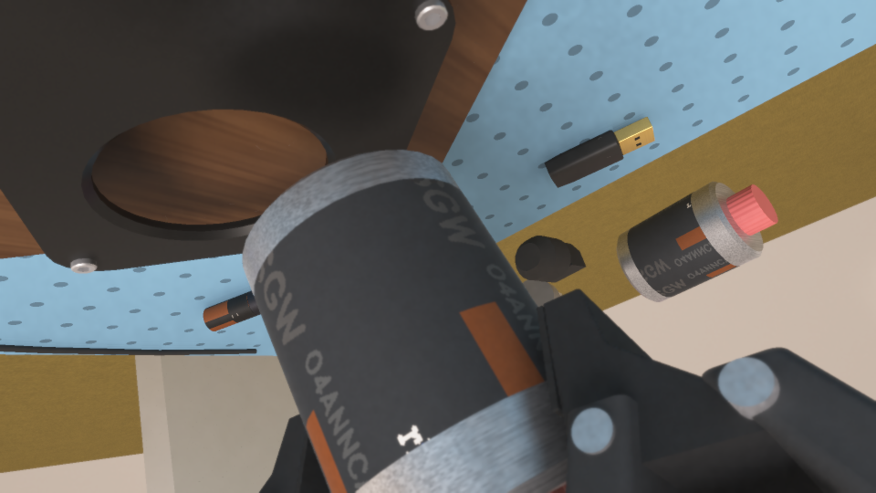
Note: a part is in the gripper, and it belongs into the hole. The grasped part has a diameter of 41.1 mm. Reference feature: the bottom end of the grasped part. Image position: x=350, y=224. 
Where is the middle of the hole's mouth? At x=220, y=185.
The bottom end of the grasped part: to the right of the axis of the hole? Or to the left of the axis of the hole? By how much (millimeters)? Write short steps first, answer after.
Leading end at x=350, y=224, hole at x=220, y=185
Gap along the axis ≈ 16.1 mm
Pushed straight in, it lands at x=332, y=152
Its miss has a component of 116.6 px to the right
Scale that way ≈ 5.27 px/mm
Offset = 116.6 / 5.27 = 22.1 mm
Final answer: 22.1 mm right
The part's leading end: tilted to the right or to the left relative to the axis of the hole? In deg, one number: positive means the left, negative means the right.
+10
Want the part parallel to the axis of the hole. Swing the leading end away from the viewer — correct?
No
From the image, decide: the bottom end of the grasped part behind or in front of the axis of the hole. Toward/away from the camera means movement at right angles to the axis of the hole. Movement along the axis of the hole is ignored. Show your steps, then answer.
Leading end at x=350, y=224, hole at x=220, y=185
Gap along the axis ≈ 16.1 mm
Pushed straight in, it lands at x=332, y=152
Its miss has a component of 14.8 px toward the viewer
Scale that way ≈ 2.81 px/mm
Offset = 14.8 / 2.81 = 5.3 mm
Final answer: In front
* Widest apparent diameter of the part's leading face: 203 px
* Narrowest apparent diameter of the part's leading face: 110 px
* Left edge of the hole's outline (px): x=100, y=205
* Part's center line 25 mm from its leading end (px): x=409, y=337
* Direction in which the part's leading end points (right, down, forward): [-0.46, -0.77, 0.45]
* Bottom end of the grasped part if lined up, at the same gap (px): x=232, y=259
